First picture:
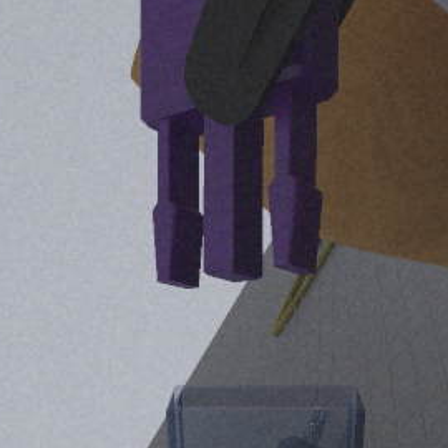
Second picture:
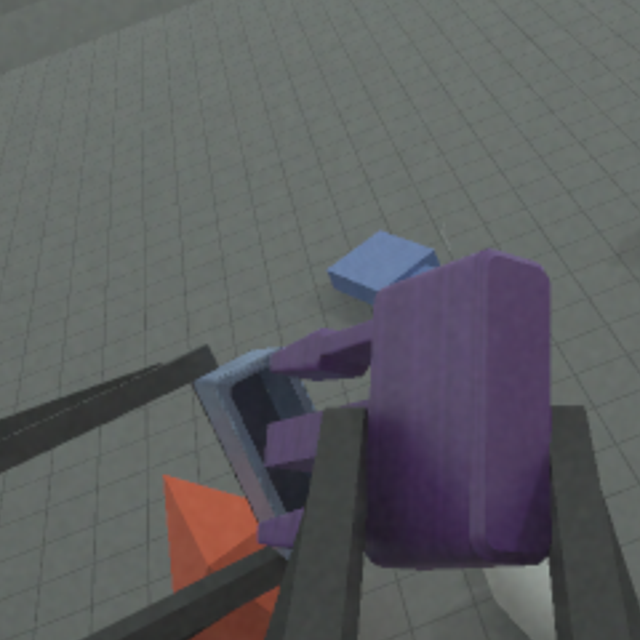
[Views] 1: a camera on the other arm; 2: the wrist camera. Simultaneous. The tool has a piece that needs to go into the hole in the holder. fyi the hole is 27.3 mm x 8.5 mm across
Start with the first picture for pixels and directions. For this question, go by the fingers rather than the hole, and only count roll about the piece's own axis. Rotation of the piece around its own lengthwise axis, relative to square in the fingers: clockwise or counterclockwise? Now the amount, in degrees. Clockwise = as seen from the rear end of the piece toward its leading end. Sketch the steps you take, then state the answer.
Across its leading end, its midline runs from (172, 285) to (303, 268)
Square in the fingers, that would run from (169, 285) to (305, 269)
So it's rolled about 3° clockwise
So: Clockwise, 3°
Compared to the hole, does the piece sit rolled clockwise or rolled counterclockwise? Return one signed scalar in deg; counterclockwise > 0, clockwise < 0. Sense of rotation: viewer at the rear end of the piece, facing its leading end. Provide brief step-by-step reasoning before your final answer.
Across its leading end, its midline runs from (172, 285) to (303, 268)
Matched to the hole, that would run from (151, 277) to (314, 278)
So it's rolled about 34° clockwise
So: -34
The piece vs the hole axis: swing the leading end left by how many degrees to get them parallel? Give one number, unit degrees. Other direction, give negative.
-1
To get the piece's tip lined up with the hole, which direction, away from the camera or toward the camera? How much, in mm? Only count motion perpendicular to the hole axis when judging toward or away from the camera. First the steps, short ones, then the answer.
The first picture: leading end at (233, 277), hole at (265, 396)
The second picture: leading end at (289, 449), hole at (295, 459)
Let g be the gap along the axis, d the offset away from the first picture's camera, and s the offset to the right in the first picture
s ≈ -4.7 mm
In the first picture it looks 17.1 mm out along the axis: 0.93 g + 0.36 d + 0.01 s = 17.1
In the second picture it looks -1.0 mm across the axis (down is positive): -0.75 d + 0.66 s = -1.0
Solving: g = 19.5 mm, d = -2.8 mm
So: Away, 2.8 mm
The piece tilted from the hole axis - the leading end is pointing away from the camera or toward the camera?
Toward
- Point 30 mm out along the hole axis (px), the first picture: (265, 198)
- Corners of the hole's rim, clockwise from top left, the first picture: (182, 387), (348, 387), (354, 406), (176, 406)
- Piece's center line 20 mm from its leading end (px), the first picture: (234, 136)
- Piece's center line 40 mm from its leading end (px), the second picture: (503, 404)
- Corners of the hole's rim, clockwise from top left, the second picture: (226, 386), (280, 359), (361, 531), (309, 560)
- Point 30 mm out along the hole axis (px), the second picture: (346, 479)
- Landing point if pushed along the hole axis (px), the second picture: (262, 440)
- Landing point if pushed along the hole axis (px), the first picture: (235, 403)
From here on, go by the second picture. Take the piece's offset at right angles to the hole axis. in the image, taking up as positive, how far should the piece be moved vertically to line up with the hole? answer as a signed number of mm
-2.8 mm
